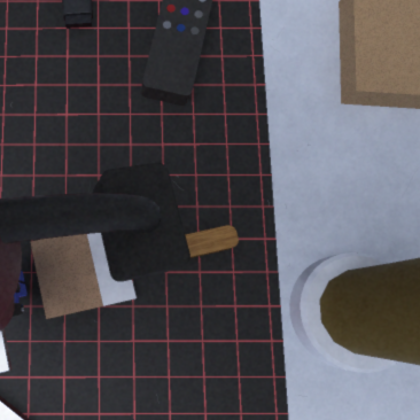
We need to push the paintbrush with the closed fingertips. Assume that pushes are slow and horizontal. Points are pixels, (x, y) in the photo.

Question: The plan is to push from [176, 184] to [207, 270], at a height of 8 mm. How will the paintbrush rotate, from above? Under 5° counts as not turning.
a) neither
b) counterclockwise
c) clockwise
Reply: c
